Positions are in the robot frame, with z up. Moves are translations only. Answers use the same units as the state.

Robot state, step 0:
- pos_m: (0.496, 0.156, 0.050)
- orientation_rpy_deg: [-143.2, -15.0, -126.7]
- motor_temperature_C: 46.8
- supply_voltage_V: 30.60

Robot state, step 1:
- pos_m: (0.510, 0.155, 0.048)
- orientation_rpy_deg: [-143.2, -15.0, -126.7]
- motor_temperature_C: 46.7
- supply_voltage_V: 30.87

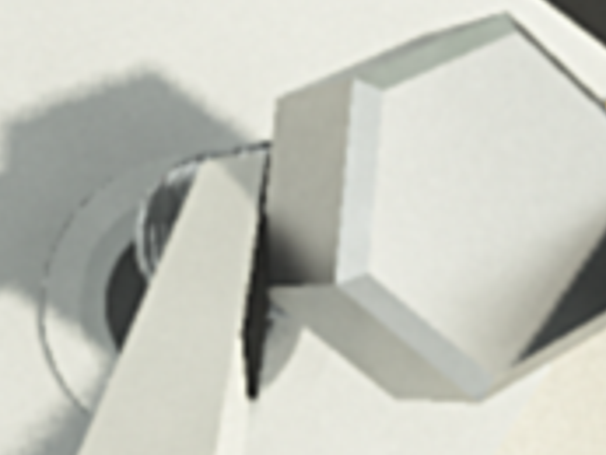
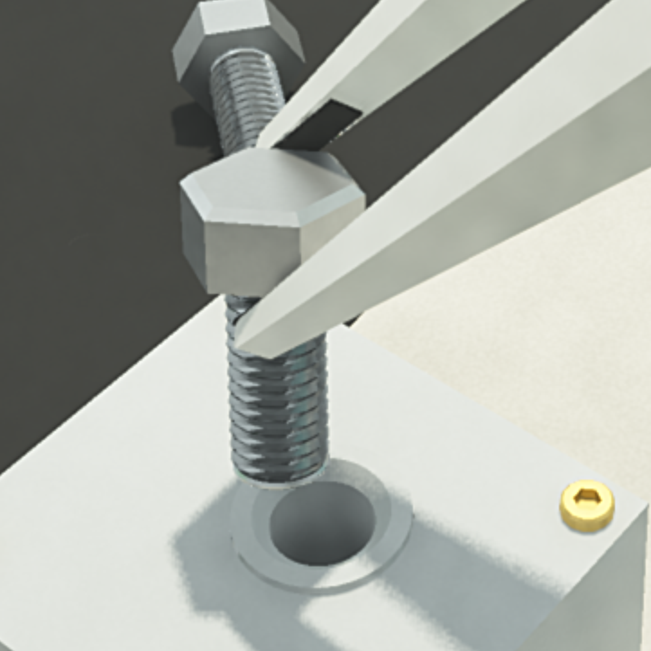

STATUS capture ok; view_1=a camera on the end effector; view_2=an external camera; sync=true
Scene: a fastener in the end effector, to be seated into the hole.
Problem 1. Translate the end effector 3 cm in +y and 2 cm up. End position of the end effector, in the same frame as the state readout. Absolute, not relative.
(0.510, 0.185, 0.068)
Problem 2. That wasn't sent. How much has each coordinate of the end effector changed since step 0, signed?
(0.014, -0.001, -0.002)
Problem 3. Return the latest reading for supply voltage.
30.87 V
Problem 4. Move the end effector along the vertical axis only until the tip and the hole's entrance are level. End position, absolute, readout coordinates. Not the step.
(0.510, 0.155, 0.039)
